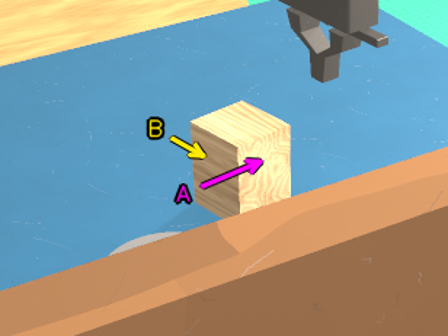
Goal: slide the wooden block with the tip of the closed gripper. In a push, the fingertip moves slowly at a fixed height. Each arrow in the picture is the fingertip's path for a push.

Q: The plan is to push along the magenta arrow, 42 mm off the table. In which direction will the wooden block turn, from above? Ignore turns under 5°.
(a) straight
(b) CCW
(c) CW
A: b
